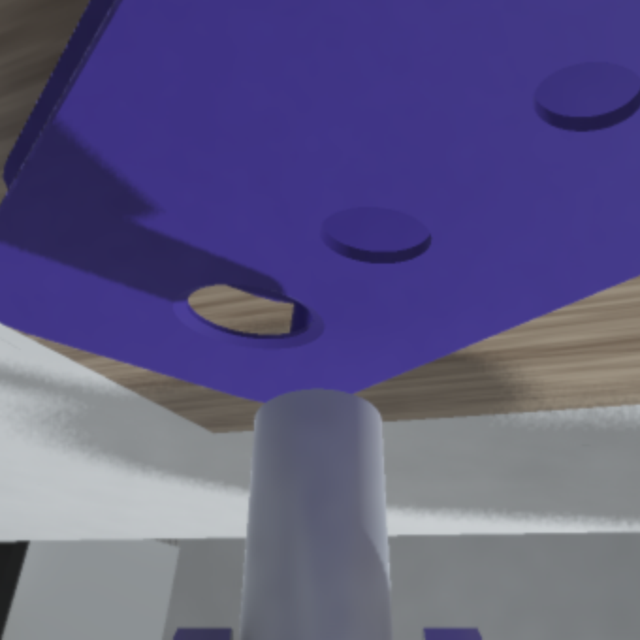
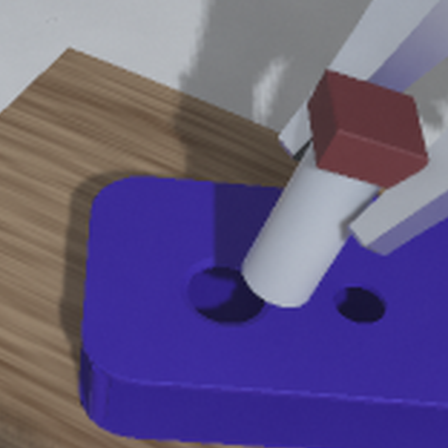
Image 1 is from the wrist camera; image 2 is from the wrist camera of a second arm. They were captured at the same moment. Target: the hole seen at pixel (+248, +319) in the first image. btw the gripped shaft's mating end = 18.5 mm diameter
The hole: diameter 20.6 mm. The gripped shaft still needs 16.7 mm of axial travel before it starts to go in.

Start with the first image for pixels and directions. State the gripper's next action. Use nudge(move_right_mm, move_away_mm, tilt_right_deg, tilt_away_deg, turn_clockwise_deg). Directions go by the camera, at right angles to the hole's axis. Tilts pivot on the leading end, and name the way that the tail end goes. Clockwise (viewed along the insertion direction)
nudge(-12.8, 4.9, -5, 13, 0)
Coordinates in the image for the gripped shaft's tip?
(318, 423)
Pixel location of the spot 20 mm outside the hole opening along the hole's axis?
(227, 443)
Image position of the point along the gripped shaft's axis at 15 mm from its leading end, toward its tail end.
(317, 526)
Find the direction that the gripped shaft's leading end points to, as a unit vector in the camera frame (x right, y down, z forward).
[0.00, -0.70, 0.72]
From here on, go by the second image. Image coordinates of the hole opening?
(226, 291)
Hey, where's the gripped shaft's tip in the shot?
(277, 278)
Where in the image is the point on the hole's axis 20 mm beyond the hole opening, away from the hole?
(237, 238)
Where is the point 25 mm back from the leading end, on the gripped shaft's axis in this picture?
(319, 209)
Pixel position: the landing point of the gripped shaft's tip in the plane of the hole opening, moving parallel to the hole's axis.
(266, 321)
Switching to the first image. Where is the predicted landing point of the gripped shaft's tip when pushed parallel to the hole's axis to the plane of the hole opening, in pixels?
(330, 317)
